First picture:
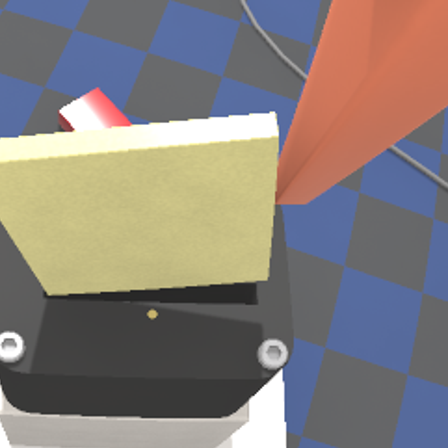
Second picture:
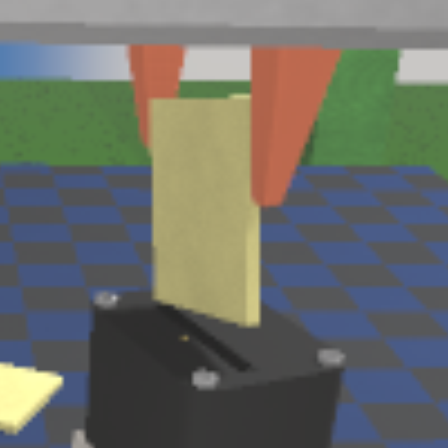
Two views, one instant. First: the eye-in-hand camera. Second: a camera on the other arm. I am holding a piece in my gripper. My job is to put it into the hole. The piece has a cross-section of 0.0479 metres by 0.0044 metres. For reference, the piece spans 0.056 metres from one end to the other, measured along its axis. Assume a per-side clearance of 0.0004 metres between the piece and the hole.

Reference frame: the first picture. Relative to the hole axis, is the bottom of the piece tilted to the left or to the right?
Right
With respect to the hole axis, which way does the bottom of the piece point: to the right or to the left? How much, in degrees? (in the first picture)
12.0° right
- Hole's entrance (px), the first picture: (152, 291)
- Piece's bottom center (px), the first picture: (156, 279)
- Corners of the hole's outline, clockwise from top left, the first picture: (45, 276), (256, 283), (257, 304), (43, 297)
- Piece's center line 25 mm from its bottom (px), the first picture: (143, 229)
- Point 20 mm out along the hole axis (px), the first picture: (163, 255)
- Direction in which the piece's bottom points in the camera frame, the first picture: [0.22, 0.50, 0.83]
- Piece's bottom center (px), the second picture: (204, 311)
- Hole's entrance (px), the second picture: (201, 335)
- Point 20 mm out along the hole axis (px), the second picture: (208, 267)
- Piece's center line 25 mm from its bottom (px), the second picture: (203, 220)
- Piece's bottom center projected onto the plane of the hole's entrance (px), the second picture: (201, 335)
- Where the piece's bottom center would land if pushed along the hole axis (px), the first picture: (152, 291)
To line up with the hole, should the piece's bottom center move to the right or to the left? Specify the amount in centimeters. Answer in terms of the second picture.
0.01 cm left
